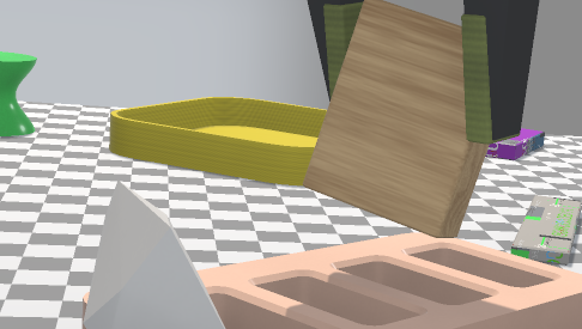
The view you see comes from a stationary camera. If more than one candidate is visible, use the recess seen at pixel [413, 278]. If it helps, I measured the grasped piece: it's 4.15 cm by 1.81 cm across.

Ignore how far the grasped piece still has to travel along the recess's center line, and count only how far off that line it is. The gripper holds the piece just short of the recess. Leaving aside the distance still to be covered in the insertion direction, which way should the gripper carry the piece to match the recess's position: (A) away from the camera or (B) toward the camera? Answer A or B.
A
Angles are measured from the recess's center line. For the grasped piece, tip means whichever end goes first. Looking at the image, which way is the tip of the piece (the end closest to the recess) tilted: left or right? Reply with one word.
left
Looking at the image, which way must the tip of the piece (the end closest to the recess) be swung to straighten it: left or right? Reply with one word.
right
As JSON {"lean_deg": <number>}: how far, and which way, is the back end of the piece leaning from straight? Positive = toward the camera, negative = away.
{"lean_deg": -6}
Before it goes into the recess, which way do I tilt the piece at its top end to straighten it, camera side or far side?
Camera side
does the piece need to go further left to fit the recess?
no
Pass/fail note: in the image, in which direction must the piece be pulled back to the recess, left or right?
Right
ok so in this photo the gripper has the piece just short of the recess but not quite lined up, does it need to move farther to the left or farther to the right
farther to the right
